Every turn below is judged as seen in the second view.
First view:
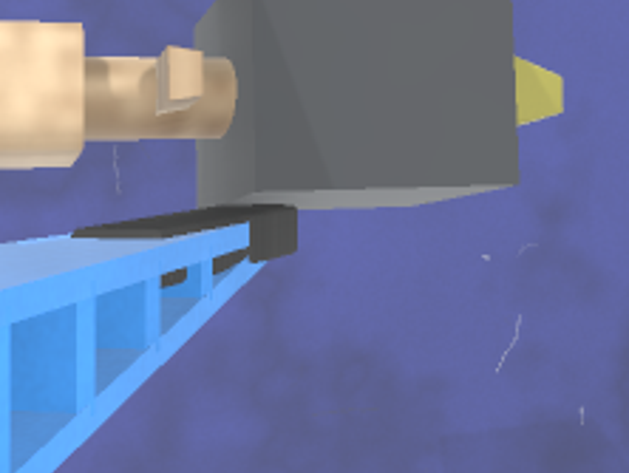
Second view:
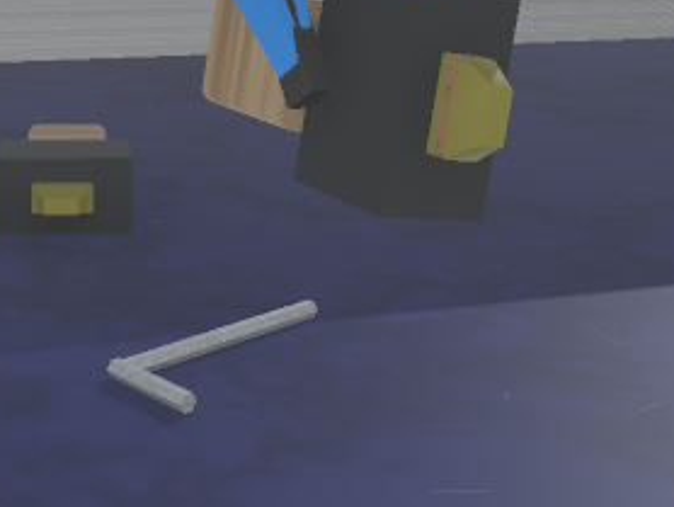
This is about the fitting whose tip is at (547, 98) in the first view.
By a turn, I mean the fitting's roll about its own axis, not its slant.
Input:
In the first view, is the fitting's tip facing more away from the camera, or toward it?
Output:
Away
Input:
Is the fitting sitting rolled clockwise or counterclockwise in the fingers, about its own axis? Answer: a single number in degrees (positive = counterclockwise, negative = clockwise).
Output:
-7
